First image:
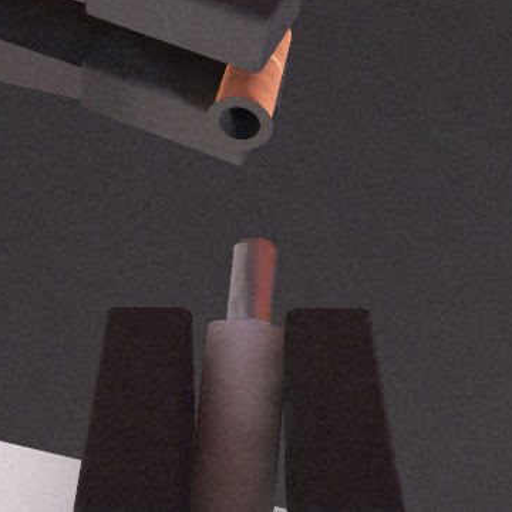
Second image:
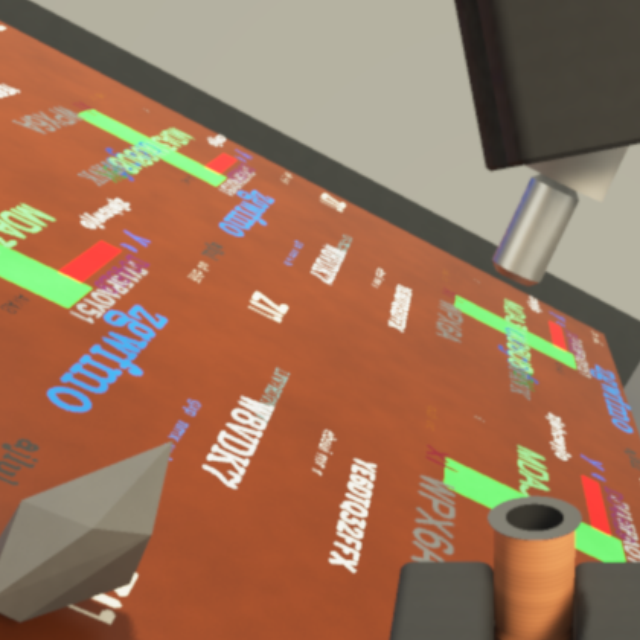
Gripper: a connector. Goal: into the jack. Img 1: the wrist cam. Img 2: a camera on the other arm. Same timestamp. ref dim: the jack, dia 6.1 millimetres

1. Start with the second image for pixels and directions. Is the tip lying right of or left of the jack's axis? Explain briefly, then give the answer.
Tip at (512, 277), jack at (534, 517)
Gap along the axis ≈ 24.3 mm
Pushed straight in, it lands at (511, 490)
Its miss has a component of 23.4 px left
Scale that way ≈ 9.3 px/mm
Offset = 23.4 / 9.3 = 2.5 mm
Answer: Left
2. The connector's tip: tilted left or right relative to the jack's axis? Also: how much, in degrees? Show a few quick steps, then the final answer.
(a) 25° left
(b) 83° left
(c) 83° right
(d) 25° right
Tip at (512, 277)
10 mm back along its center line: (554, 190)
If it were straight, that would be at (513, 181)
The difference has a component of 41.4 px right
At about 9.83 px/mm, that's 41.4 / 9.83 = 4.2 mm
Its back end leans asin(4.2 / 10) = 25° that way, so its tip points left
Answer: a
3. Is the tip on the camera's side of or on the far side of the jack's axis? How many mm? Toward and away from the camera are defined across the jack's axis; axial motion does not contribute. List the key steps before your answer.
The second image: tip at (512, 277), jack at (534, 517)
The first image: tip at (256, 242), jack at (239, 123)
Let g be the gap along the axis, d the offset away from the second image's camera, and s the offset to the right in the second image
s ≈ -2.5 mm
In the second image it looks 24.5 mm out along the axis: 0.89 g + 0.46 d + 0.01 s = 24.5
In the first image it looks 6.2 mm across the axis (right is positive): 1.0 d + 0.07 s = 6.2
Solving: g = 24.3 mm, d = 6.4 mm
Answer: Far side, 6.4 mm
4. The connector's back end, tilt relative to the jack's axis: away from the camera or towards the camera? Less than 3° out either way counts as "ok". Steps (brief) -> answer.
If it were straight, the connector would be seen about 75° from end-on
It's seen about 83° from end-on
Its back end leans 83 - 75 = 8° away from the camera, so its tip points towards the camera
Answer: Away
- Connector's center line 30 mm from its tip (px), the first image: (231, 496)
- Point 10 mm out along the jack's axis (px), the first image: (226, 169)
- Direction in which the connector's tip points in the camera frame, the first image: [0.11, -0.91, 0.40]
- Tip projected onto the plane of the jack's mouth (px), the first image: (285, 120)
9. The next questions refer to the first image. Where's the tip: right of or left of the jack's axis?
Right
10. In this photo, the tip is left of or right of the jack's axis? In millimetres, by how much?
Right, 6.2 mm
